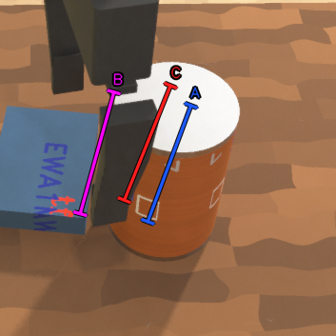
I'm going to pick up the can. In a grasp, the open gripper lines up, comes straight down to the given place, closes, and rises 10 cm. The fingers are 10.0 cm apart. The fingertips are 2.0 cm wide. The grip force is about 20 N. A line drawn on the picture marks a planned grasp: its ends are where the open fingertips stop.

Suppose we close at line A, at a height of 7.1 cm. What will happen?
It's held firmly, and lifts cleanly.
